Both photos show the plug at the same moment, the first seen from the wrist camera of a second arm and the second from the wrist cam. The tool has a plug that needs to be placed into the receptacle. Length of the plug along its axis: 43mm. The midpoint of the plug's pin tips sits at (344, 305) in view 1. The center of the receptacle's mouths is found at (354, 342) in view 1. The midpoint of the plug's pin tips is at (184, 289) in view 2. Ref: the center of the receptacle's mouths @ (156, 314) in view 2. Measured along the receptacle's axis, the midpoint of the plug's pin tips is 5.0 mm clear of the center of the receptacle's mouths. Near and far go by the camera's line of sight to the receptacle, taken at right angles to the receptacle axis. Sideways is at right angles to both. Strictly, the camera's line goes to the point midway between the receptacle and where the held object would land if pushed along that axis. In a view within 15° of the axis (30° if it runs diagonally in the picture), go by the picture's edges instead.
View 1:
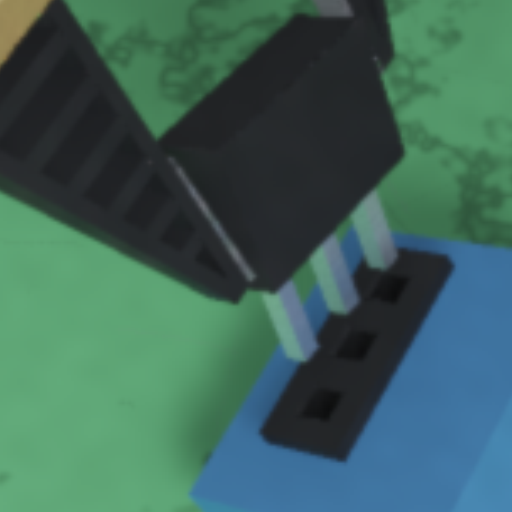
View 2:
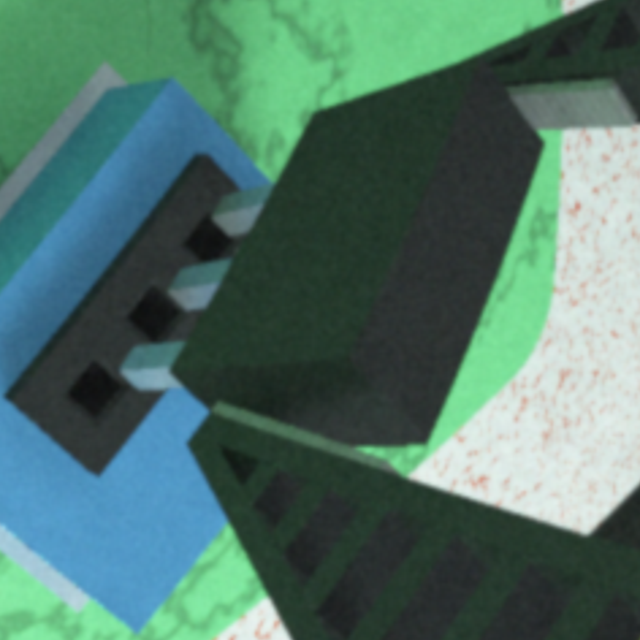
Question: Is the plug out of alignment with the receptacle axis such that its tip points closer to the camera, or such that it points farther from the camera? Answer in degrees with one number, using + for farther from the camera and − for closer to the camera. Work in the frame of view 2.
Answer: -7
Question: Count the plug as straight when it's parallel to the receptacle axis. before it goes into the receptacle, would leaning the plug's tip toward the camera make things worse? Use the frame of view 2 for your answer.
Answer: yes
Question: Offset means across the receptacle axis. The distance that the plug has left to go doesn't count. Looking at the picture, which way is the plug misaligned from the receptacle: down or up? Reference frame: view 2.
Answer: Up
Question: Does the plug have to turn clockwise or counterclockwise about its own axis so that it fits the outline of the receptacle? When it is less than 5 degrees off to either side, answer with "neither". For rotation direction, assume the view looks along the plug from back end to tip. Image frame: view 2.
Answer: neither
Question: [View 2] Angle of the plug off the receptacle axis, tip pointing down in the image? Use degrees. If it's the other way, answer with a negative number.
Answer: 12
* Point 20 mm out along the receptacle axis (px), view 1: (302, 265)
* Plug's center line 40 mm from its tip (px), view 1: (266, 96)
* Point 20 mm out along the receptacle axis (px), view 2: (240, 333)
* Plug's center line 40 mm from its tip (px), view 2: (437, 243)
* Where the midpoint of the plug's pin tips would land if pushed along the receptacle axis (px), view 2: (164, 286)
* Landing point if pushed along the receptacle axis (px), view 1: (356, 324)
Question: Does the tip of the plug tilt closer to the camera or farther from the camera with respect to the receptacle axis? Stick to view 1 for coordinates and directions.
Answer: Closer
